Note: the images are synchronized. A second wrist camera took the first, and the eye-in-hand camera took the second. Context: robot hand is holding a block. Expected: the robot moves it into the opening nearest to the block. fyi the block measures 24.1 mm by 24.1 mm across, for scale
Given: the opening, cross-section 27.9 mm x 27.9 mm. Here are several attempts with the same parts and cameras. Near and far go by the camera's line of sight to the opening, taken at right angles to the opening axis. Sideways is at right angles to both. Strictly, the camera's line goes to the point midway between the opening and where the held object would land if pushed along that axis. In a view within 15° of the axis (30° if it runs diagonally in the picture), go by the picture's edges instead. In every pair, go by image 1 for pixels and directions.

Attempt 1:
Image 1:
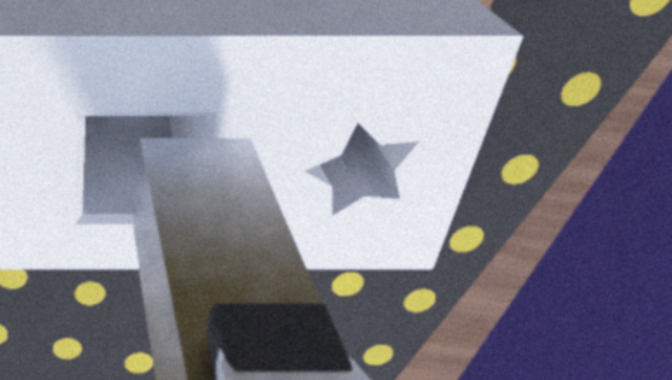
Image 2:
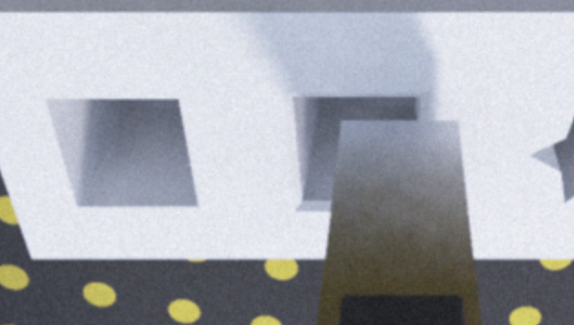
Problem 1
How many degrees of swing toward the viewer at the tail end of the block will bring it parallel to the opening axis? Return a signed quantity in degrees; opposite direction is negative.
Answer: 0.0
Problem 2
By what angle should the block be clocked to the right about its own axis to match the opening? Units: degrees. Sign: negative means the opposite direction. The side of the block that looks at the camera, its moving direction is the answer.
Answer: 0.0
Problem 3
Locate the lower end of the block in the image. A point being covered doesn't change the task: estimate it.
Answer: (189, 184)
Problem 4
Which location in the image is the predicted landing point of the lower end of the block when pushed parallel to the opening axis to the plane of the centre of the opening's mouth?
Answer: (183, 161)

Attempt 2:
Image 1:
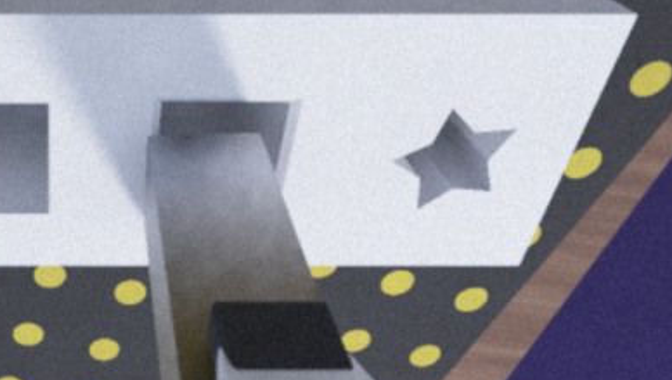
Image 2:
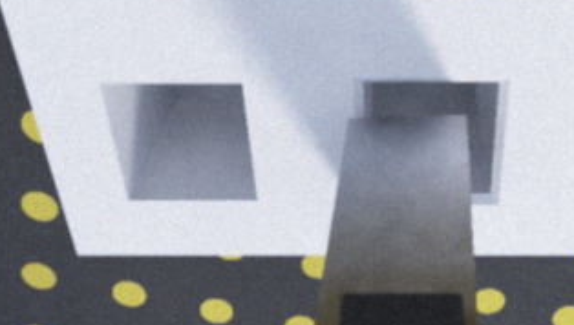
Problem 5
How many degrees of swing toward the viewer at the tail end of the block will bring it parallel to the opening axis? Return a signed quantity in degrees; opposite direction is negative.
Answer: +0.2
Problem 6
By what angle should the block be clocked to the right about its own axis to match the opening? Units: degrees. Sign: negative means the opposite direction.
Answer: +2.8
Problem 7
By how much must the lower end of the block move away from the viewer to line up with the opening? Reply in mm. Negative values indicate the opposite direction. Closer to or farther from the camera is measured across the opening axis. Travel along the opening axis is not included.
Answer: -2
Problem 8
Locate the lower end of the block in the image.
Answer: (199, 180)
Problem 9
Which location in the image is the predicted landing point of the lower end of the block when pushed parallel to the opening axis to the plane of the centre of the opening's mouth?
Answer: (197, 175)

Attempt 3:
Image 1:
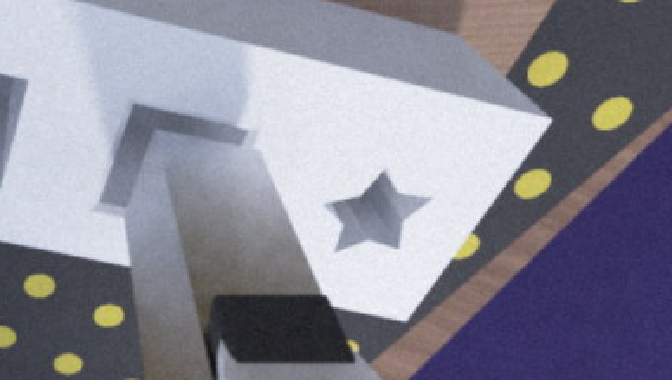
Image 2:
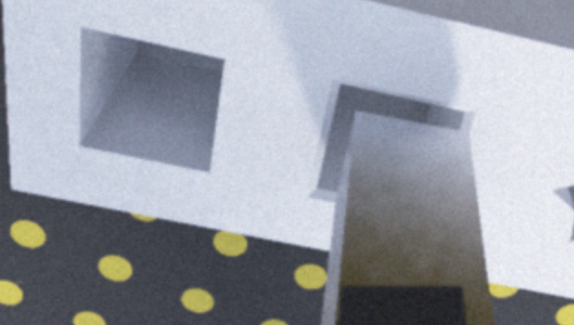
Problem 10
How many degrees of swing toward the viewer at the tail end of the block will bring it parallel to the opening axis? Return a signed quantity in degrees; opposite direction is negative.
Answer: 0.0
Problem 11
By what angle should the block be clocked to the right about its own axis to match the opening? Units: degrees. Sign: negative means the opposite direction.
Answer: +1.5
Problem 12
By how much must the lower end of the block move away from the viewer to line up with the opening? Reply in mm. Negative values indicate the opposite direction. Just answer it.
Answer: +1
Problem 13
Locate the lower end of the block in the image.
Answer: (189, 184)
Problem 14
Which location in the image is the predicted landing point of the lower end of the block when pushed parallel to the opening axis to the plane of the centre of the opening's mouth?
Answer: (184, 165)

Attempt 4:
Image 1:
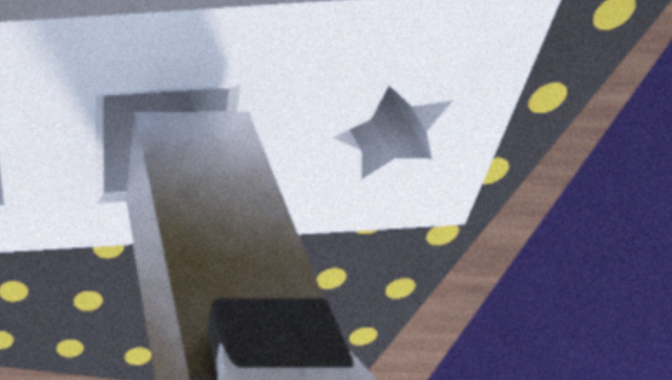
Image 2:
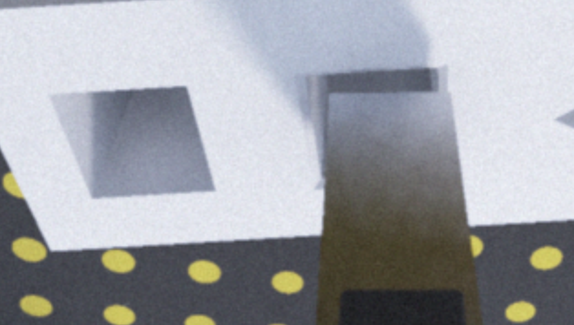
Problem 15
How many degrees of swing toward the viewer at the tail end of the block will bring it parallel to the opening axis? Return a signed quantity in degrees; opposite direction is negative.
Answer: 0.0
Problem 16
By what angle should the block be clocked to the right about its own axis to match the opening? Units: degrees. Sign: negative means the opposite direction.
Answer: -3.5
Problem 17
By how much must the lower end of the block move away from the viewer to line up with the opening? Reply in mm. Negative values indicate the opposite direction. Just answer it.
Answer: +2
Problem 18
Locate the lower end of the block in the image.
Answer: (184, 157)
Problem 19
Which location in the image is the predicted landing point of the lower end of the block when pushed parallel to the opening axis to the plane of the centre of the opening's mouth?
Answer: (178, 136)

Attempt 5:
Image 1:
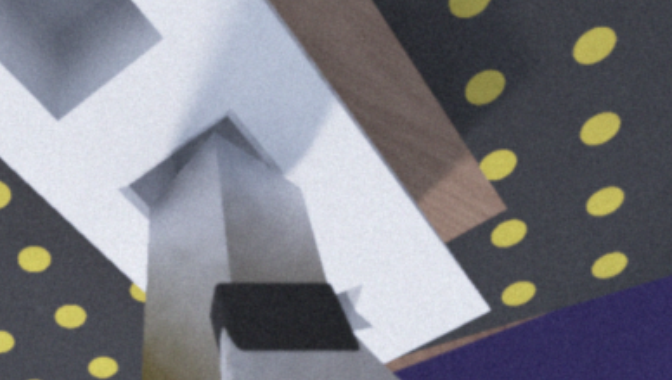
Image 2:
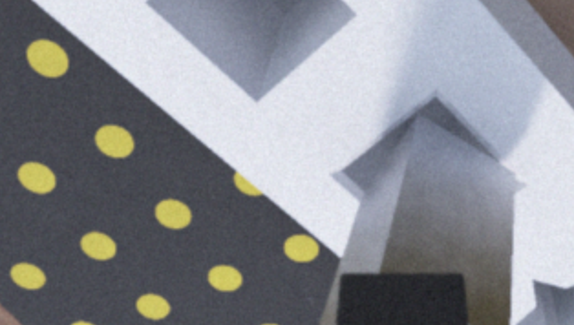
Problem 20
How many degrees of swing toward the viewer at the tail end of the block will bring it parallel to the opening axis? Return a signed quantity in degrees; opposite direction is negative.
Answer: -4.8
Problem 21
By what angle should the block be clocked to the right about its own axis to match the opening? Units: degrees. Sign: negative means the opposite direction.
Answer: +17.3
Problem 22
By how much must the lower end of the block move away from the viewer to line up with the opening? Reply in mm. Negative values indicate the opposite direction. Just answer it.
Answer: +1
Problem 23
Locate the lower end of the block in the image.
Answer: (223, 197)
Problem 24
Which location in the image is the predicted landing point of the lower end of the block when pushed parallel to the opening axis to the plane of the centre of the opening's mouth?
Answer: (220, 187)
